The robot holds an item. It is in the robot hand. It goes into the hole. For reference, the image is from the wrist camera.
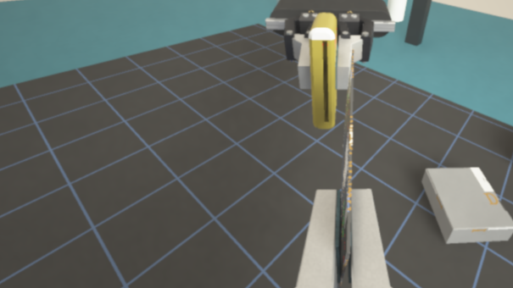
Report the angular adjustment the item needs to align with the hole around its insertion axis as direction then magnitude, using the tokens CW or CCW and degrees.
CCW 3
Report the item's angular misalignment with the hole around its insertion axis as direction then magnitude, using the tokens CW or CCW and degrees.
CW 3
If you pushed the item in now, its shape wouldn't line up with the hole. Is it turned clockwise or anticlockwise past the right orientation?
It's turned clockwise past it.
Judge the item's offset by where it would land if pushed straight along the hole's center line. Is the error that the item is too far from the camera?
No
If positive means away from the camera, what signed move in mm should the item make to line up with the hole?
+6.5 mm
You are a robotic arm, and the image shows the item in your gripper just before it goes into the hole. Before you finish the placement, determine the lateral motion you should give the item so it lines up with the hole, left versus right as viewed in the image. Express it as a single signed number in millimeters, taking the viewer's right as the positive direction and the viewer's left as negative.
-13.3 mm
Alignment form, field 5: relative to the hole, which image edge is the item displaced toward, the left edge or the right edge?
Right edge
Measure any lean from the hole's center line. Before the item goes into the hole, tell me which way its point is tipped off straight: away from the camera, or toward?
Toward
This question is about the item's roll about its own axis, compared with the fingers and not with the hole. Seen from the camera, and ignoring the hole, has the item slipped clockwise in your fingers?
Yes
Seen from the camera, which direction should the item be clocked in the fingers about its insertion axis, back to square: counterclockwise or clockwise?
counterclockwise
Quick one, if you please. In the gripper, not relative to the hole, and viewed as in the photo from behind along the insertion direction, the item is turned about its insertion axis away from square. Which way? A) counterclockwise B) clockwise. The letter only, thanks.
B
